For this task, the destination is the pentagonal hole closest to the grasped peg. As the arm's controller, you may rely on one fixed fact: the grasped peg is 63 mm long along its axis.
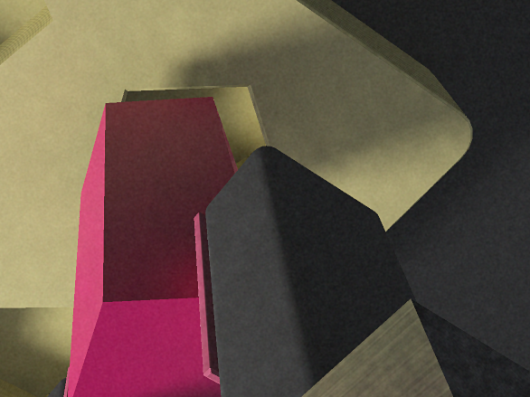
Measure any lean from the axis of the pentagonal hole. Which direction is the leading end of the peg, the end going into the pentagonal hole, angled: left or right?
left

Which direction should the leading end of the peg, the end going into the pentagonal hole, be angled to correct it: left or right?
right

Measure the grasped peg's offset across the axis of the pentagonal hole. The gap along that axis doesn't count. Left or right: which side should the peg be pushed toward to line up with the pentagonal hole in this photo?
right

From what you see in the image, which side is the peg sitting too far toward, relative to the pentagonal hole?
The left

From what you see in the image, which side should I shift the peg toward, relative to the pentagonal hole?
The right

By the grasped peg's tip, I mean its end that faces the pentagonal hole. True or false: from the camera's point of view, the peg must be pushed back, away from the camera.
True
